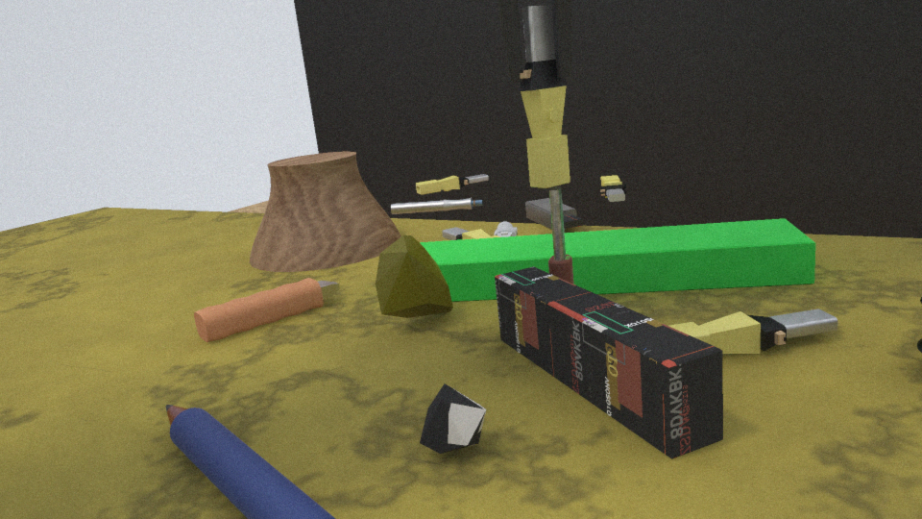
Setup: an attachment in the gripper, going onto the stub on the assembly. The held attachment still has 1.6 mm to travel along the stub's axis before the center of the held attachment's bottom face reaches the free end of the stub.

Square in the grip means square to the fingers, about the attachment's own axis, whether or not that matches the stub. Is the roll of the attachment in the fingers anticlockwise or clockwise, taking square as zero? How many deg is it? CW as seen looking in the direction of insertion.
anticlockwise, 31°
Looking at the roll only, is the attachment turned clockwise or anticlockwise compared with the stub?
clockwise
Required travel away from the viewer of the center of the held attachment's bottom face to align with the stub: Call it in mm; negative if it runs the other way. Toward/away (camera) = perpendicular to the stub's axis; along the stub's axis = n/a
-0.2
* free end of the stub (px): (555, 188)
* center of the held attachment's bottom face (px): (550, 184)
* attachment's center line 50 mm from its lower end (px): (540, 52)
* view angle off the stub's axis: 80°
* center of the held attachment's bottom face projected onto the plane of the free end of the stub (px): (550, 188)
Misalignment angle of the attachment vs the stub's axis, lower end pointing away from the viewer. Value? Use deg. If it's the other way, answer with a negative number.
0
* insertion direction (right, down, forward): [0.11, 0.96, 0.27]
